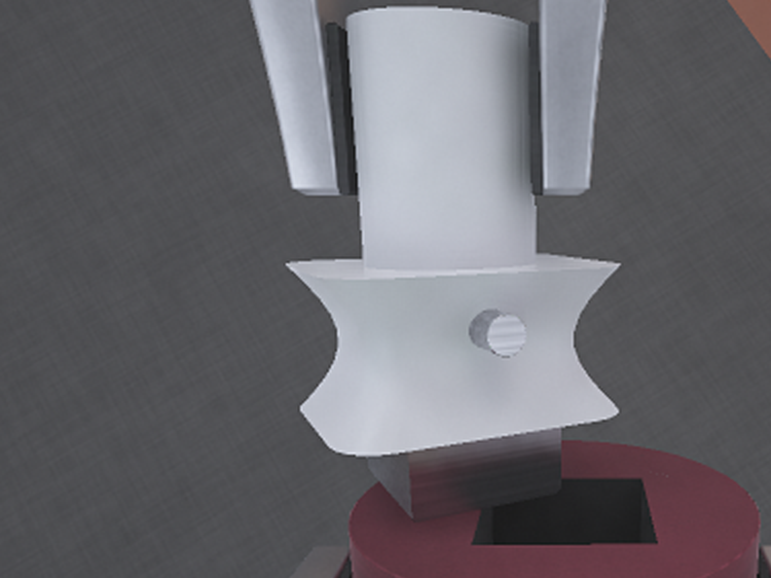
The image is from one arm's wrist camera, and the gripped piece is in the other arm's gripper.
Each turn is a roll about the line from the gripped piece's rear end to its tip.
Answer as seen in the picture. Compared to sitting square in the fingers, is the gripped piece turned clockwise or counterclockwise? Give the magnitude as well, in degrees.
Counterclockwise, 29.2°
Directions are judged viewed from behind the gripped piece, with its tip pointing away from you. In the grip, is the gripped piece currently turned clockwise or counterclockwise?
Counterclockwise
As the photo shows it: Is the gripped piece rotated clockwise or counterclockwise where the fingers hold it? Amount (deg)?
Counterclockwise, 29.2°
